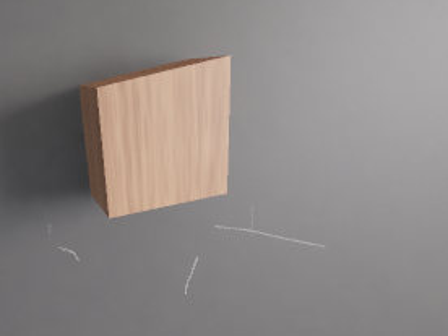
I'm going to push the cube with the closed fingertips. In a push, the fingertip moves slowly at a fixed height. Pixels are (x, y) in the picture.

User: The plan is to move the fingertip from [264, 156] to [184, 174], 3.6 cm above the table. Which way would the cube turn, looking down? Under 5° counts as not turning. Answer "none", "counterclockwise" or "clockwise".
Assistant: clockwise
